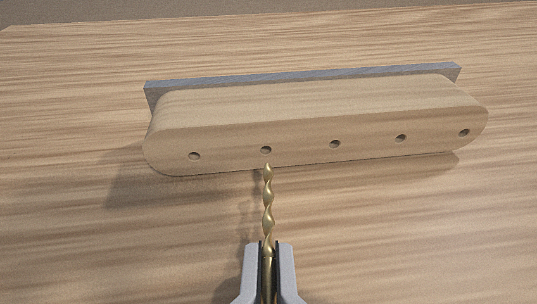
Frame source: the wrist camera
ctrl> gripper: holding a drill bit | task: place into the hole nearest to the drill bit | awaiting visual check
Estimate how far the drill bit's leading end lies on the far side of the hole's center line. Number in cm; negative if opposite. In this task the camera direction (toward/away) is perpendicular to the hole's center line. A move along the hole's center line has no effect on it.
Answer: 0.0
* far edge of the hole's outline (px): [266, 154]
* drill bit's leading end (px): [268, 166]
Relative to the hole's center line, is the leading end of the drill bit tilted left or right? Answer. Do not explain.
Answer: right
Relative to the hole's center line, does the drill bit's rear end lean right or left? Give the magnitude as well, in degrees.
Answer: 7 degrees left
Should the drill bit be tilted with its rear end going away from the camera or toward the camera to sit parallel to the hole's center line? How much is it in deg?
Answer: 3 degrees toward
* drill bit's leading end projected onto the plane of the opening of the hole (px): [265, 150]
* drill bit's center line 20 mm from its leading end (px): [268, 213]
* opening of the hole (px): [265, 150]
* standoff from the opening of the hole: 0.9 cm
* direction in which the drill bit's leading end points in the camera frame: [0.00, -0.70, 0.71]
